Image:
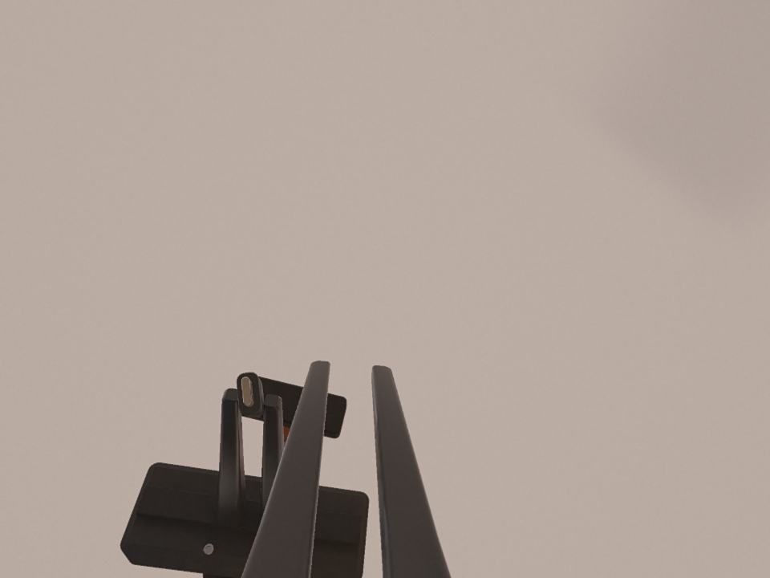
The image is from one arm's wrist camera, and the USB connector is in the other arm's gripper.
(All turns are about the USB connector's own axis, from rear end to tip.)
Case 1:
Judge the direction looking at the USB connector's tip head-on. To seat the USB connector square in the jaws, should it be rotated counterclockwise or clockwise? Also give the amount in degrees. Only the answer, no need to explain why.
Clockwise, 18°
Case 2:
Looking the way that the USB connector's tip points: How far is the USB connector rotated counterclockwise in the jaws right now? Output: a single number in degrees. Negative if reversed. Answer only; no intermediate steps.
-18
